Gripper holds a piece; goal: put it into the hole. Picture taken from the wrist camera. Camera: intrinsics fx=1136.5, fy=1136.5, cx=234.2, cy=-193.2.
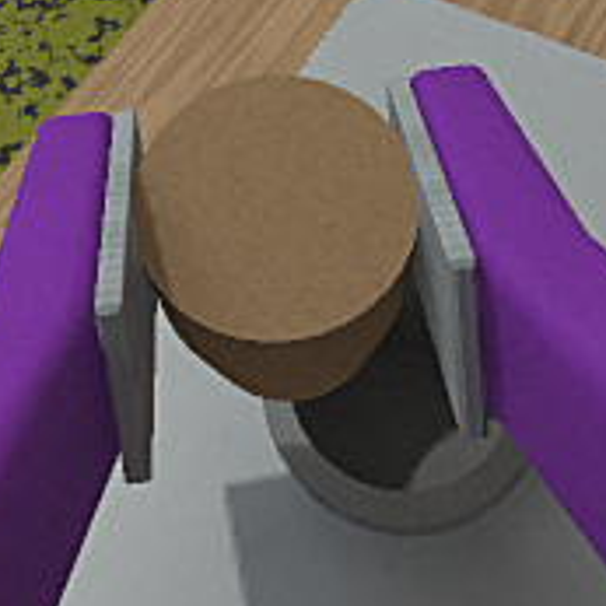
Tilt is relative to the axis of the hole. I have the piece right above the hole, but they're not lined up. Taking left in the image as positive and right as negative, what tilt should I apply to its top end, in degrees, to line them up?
4°

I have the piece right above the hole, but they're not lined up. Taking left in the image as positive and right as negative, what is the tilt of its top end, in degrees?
-4°

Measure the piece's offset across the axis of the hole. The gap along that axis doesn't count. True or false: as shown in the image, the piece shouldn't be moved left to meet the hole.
True

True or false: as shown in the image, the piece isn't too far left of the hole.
False

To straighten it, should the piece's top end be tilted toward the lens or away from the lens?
Away from the lens, 3 degrees.

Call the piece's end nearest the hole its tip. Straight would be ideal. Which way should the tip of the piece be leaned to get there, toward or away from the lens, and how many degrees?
Toward the lens, 3°

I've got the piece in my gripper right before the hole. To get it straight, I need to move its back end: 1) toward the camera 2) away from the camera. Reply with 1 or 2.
2
